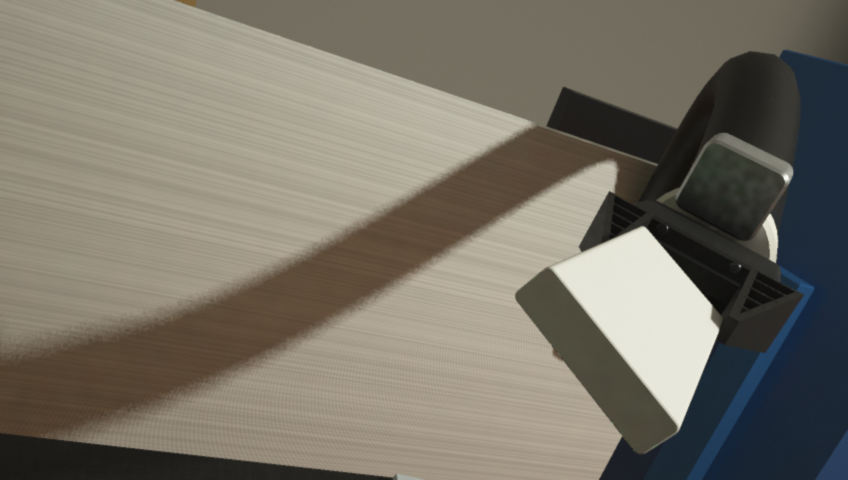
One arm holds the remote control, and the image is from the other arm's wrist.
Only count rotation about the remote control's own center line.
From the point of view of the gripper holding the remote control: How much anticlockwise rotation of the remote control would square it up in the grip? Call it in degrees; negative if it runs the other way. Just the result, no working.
-21

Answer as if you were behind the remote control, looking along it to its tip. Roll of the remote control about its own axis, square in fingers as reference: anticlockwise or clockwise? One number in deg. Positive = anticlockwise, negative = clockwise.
21

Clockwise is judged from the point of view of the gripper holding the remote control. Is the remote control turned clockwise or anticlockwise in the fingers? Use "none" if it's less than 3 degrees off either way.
anticlockwise
